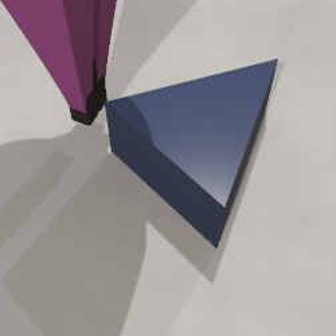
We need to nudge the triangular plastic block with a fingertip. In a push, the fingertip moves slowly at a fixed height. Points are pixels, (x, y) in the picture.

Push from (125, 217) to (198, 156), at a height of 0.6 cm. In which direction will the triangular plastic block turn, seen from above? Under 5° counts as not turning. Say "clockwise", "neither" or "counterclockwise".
neither
